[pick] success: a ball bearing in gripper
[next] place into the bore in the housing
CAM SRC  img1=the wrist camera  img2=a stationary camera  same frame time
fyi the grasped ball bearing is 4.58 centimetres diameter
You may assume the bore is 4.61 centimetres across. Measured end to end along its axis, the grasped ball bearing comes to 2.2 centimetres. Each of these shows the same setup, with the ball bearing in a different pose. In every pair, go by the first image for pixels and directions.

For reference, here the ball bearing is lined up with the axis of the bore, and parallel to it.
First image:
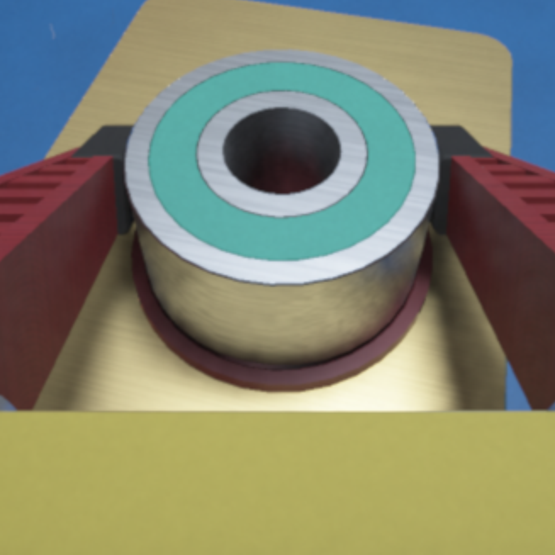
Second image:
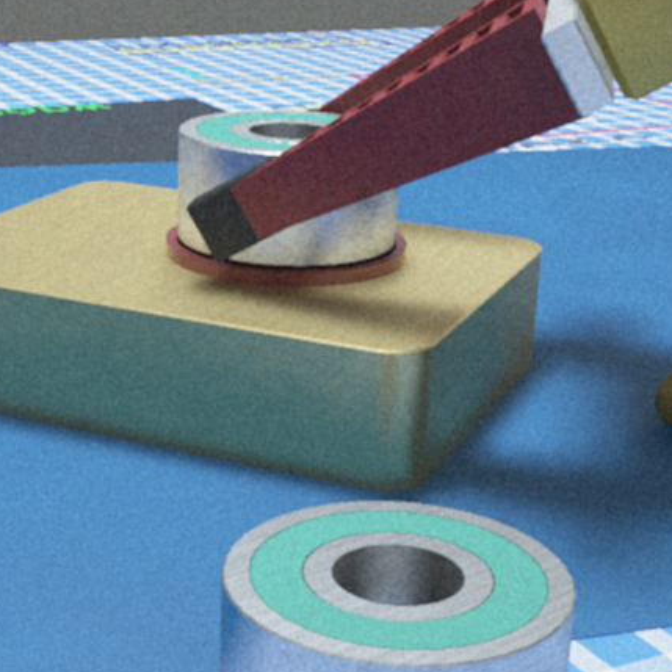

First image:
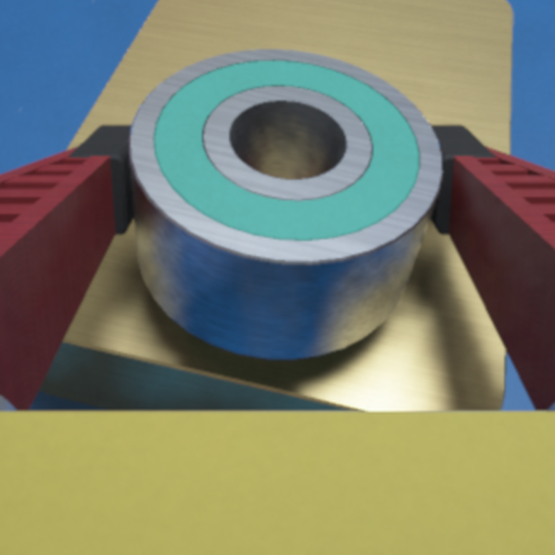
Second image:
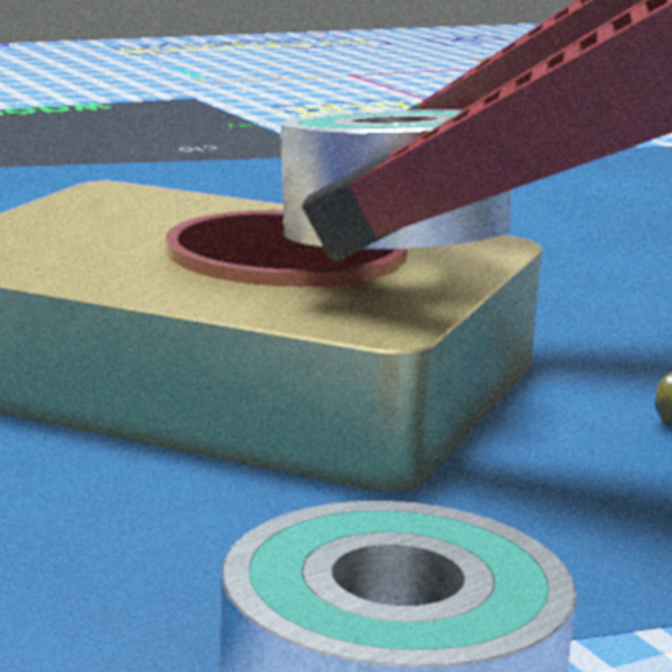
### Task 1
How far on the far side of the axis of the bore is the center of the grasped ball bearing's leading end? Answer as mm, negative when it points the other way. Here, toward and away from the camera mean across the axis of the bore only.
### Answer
-24

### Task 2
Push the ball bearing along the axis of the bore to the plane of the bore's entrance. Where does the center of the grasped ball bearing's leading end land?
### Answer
x=275, y=255

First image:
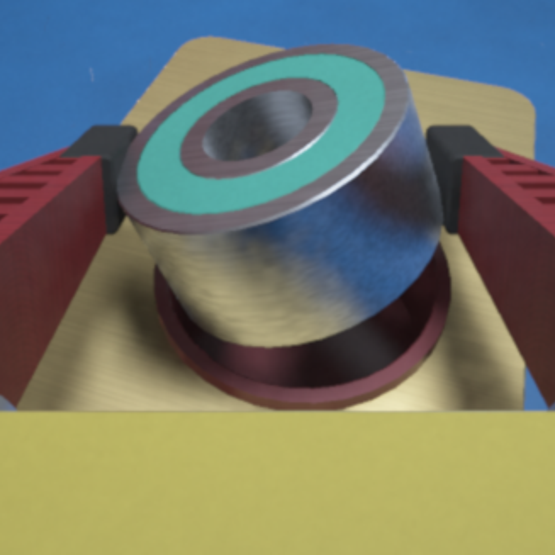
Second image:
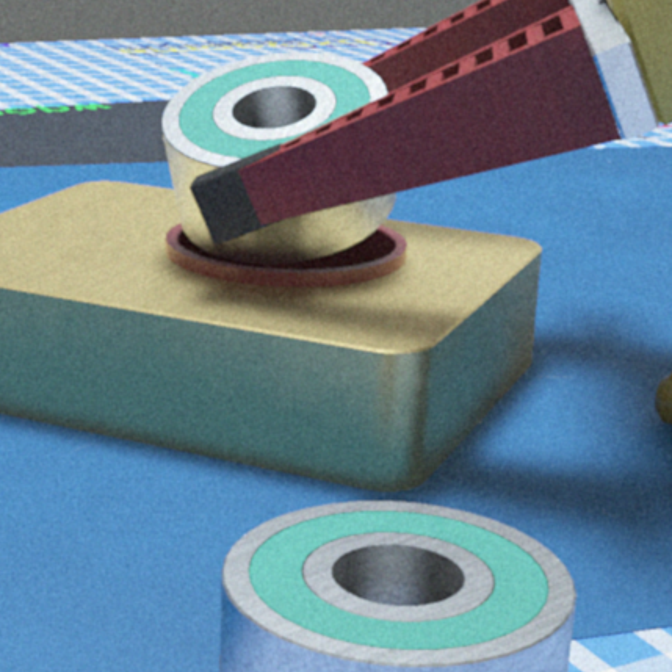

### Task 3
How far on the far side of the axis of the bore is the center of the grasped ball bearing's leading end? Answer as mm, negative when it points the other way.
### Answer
0

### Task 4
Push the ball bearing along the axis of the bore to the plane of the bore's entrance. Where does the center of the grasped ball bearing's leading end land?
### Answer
x=302, y=264

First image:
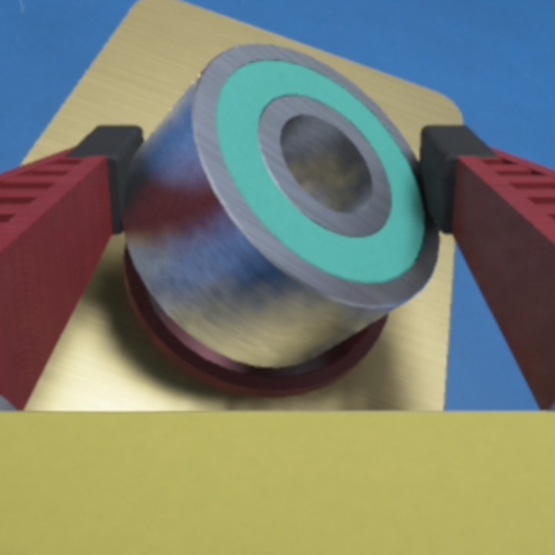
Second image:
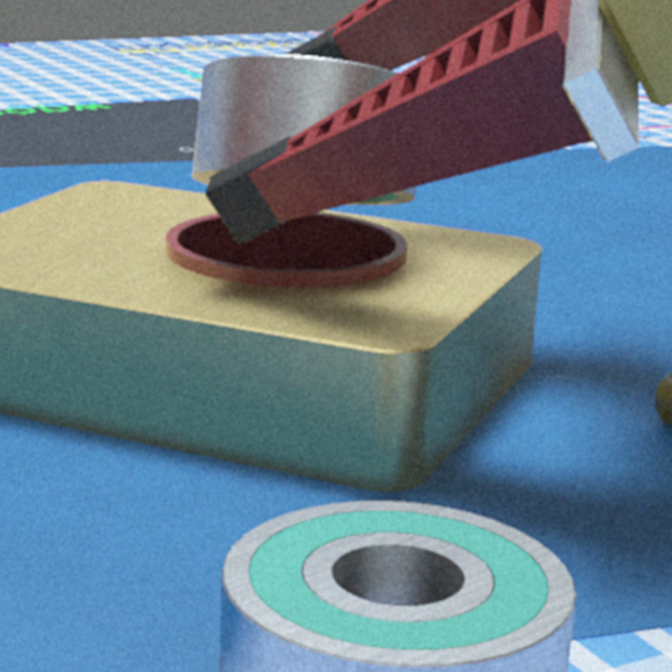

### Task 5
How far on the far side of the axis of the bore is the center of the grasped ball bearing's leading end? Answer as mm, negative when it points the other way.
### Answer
-6

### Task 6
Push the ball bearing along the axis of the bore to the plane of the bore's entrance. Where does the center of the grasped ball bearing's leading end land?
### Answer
x=233, y=271
